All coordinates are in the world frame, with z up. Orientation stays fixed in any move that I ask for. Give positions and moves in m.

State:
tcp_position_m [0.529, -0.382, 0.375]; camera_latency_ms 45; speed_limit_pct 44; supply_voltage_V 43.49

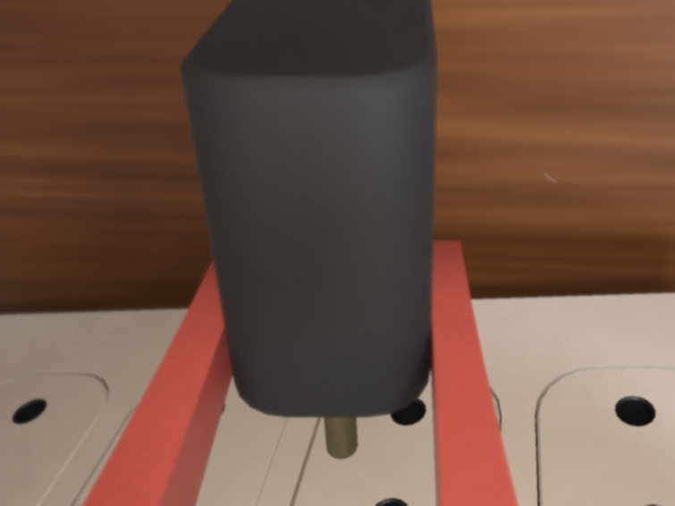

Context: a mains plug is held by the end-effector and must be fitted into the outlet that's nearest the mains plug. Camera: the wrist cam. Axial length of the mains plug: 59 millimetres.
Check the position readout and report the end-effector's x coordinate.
0.529 m
